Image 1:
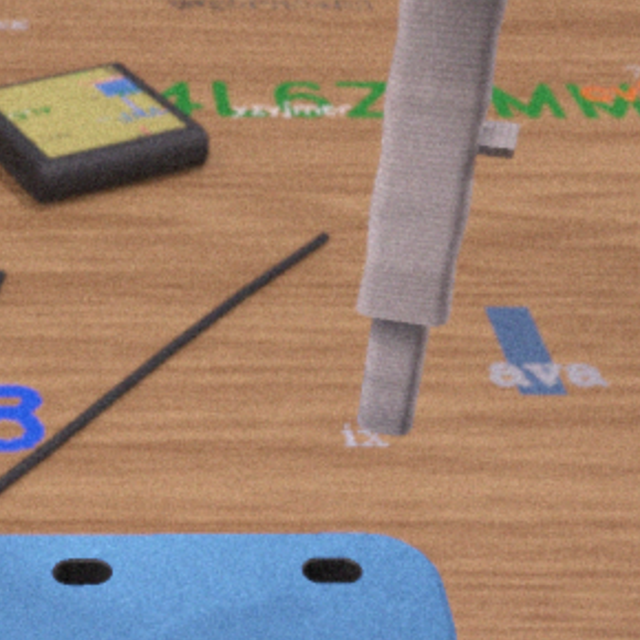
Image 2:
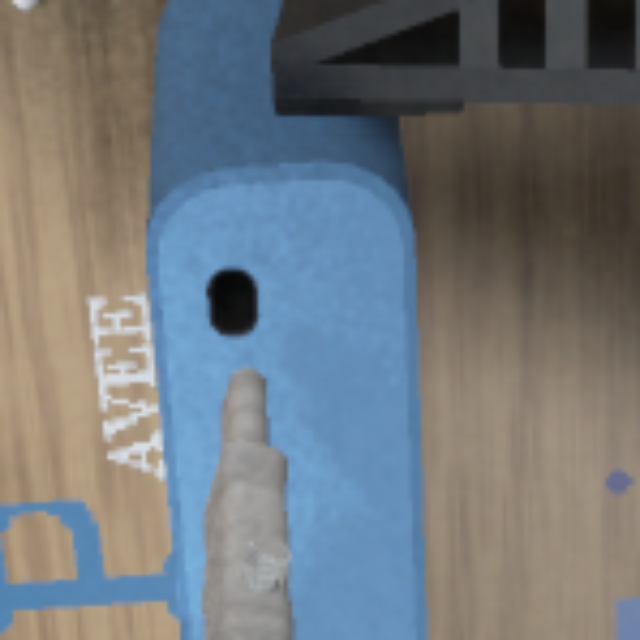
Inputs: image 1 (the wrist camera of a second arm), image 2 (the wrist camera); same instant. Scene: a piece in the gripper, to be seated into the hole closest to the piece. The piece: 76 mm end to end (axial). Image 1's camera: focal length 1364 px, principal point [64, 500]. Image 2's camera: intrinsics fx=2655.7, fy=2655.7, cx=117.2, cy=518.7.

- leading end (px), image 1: [384, 425]
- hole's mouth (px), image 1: [331, 570]
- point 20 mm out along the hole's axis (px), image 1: [354, 413]
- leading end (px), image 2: [243, 396]
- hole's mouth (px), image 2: [232, 302]
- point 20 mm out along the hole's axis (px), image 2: [233, 434]
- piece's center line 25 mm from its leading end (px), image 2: [246, 592]
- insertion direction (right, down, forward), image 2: [0.03, -0.55, 0.84]
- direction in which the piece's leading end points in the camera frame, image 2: [0.03, -0.55, 0.84]
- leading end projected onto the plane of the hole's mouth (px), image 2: [242, 271]
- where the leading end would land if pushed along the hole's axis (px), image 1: [359, 576]
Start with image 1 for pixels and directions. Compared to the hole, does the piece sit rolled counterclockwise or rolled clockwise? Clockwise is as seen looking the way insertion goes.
clockwise
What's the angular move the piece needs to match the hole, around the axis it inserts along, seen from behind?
17 degrees counterclockwise
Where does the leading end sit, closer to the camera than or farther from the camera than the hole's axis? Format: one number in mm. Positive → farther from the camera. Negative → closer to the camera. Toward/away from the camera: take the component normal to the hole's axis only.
-0.2
